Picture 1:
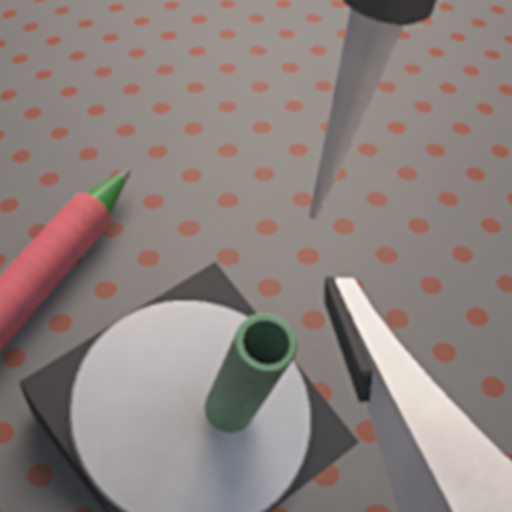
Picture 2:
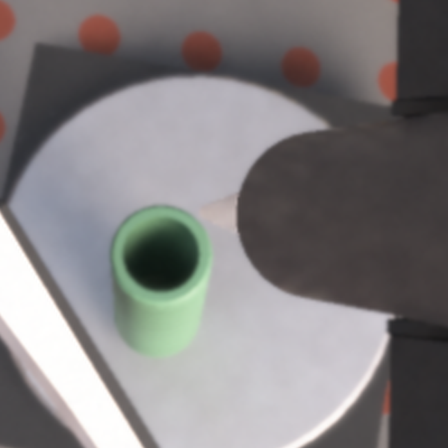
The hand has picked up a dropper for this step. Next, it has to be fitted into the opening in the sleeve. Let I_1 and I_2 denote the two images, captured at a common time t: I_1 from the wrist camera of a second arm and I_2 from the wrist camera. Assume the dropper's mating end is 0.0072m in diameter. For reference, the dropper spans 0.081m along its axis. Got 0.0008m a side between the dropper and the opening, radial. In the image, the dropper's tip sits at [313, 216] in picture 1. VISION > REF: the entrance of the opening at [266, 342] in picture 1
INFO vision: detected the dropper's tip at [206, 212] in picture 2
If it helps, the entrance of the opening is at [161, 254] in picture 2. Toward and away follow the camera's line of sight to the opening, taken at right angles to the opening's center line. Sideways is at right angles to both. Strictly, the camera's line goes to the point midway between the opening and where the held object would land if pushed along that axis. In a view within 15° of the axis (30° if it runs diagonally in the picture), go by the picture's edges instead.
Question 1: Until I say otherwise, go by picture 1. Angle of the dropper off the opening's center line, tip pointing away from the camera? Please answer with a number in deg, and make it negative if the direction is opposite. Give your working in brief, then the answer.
Tip at [313, 216]
30 mm back along its center line: [369, 41]
If it were straight, that would be at [377, 87]
The difference has a component of 45.7 px further from the camera
At about 5.74 px/mm, that's 45.7 / 5.74 = 8.0 mm
Its rear end leans asin(8.0 / 30) = 15° that way, so its tip points nearer to the camera
Answer: -15
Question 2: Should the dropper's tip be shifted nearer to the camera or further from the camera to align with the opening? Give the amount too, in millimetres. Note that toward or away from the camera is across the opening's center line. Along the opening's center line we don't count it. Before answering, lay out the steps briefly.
Tip at [313, 216], opening at [266, 342]
Gap along the axis ≈ 36.9 mm
Pushed straight in, it lands at [263, 316]
Its miss has a component of 21.4 px further from the camera
Scale that way ≈ 4.89 px/mm
Offset = 21.4 / 4.89 = 4.4 mm
Answer: 4.4 mm nearer
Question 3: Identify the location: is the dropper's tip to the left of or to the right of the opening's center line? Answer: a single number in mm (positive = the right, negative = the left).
-2.7
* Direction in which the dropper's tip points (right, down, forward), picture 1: [-0.17, 0.68, 0.71]
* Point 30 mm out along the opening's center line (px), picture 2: [165, 192]
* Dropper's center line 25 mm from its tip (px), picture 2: [276, 214]
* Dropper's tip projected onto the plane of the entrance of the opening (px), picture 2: [194, 284]
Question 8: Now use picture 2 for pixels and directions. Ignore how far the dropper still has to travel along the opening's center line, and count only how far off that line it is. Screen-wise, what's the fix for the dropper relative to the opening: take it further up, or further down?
Take it further up on the screen.
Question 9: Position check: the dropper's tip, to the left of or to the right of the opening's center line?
Right
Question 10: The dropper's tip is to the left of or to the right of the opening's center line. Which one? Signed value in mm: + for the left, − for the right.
-3.8
